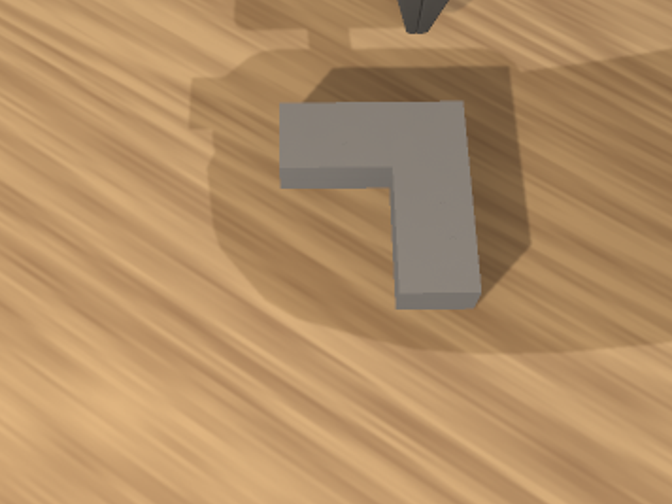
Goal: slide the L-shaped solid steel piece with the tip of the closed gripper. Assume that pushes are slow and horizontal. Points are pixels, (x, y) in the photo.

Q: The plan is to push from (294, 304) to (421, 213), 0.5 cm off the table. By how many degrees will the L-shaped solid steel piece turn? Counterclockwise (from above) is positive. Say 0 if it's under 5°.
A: 23
